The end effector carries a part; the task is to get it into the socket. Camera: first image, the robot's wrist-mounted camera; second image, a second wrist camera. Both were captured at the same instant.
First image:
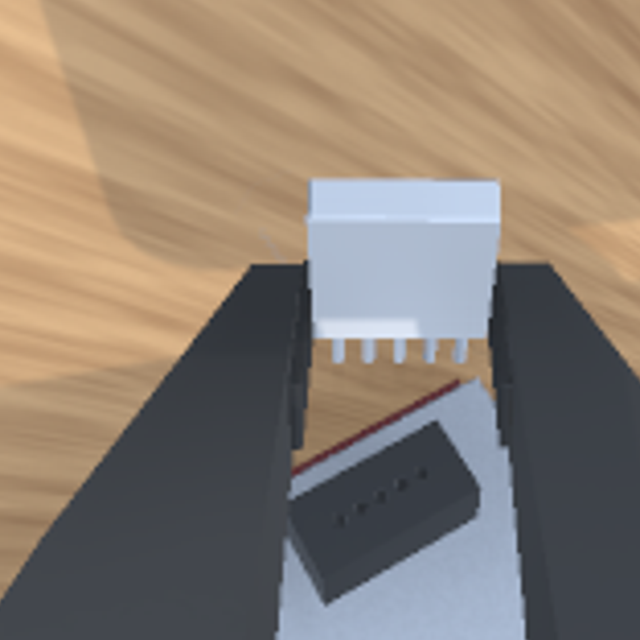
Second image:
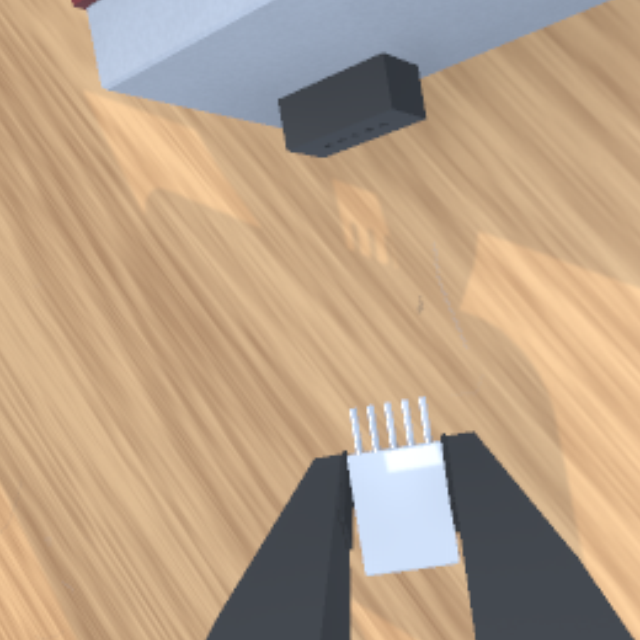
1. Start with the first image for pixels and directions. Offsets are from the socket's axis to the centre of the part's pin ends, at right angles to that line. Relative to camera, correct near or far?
Far
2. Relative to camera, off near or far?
Near
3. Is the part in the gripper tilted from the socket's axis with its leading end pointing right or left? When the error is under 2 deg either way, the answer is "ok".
ok
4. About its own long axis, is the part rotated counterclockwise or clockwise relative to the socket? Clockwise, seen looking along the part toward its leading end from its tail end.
Clockwise
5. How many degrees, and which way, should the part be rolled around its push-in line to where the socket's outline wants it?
30° counterclockwise.
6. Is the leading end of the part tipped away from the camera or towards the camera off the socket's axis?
Away
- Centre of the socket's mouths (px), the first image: (381, 496)
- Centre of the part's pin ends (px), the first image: (399, 357)
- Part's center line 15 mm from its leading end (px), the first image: (401, 266)
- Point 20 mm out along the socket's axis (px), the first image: (380, 408)
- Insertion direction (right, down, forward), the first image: [-0.01, 0.66, 0.75]
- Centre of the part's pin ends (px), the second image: (387, 402)
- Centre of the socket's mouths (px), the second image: (355, 135)
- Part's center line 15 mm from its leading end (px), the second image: (403, 504)
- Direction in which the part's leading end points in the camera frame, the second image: [-0.16, -0.99, -0.04]
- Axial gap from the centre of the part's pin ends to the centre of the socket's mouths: 39.5 mm
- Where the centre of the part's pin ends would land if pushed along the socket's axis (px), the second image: (340, 127)
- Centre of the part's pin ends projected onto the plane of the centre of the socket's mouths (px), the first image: (397, 544)
